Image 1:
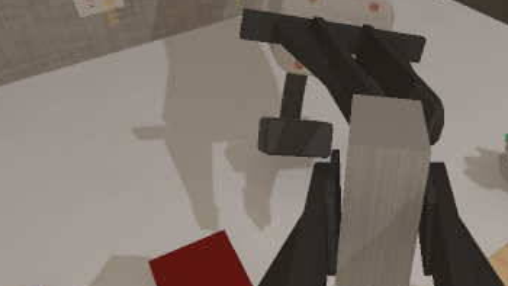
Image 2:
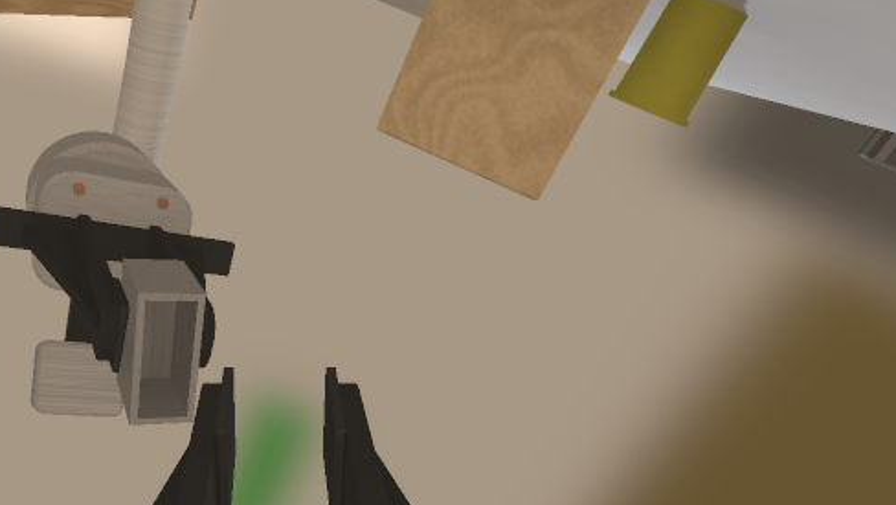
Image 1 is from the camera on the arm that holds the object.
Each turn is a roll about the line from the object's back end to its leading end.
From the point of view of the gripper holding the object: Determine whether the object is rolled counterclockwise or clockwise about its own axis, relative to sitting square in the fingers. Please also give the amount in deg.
clockwise, 6°
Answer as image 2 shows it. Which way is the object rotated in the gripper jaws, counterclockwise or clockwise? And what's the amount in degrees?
counterclockwise, 6°
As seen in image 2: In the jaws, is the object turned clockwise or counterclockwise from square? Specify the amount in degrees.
counterclockwise, 6°
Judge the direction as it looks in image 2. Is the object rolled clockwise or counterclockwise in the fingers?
counterclockwise
